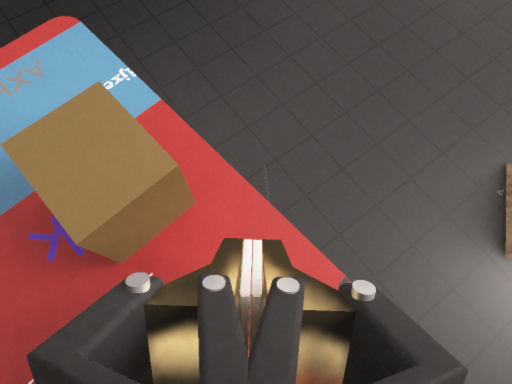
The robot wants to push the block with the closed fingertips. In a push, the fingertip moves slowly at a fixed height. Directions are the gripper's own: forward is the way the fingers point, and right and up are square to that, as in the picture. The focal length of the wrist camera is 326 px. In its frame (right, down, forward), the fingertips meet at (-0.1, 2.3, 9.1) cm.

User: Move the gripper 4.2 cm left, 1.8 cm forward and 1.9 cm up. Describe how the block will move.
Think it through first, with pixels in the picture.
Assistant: The push goes from (251, 273) to (117, 179).
In the picture, it goes mostly left.
The center of mass is at (111, 177). Projected to the push's height, it's at (97, 163).
The push's line passes through the center of mass.
Pushing left, through the center of mass, slides it with almost no turn.
Answer: It slides along with almost no turn.

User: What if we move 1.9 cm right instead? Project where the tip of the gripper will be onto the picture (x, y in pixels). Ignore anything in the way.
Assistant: (319, 275)

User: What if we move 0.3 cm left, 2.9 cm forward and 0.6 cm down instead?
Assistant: (245, 237)

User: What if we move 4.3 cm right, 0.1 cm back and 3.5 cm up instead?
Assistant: (438, 159)
